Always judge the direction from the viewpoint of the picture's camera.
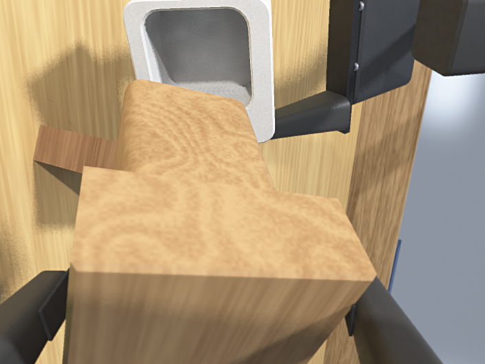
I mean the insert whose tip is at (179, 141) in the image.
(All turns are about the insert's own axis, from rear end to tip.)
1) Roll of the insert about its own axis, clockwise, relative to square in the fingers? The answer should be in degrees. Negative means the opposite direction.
21
